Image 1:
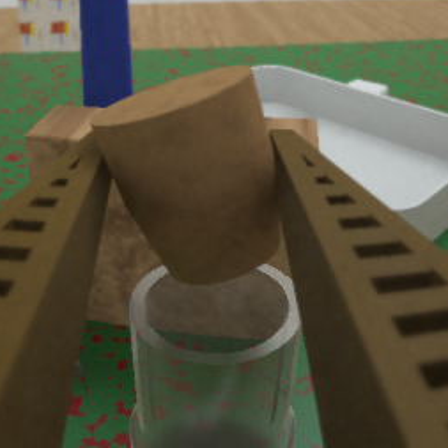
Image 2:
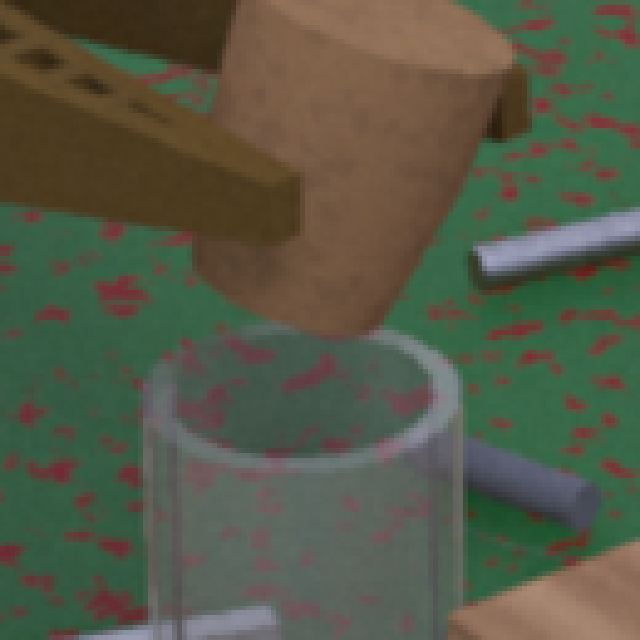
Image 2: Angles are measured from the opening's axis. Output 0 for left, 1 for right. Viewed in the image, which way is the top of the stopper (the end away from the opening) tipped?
1
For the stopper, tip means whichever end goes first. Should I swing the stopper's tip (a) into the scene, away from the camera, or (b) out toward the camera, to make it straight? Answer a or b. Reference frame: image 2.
a
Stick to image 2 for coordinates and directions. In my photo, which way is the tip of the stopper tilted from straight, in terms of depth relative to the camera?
Toward the camera
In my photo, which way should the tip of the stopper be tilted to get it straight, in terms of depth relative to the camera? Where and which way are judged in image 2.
Away from the camera
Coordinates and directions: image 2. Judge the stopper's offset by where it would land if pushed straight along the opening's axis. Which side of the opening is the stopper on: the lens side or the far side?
the lens side
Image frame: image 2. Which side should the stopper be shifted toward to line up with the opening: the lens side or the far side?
the far side
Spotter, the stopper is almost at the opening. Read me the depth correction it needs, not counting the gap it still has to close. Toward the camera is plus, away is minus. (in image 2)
-0.7 mm
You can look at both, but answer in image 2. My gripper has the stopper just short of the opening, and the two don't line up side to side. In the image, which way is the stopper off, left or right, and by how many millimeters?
Left, 1.2 mm
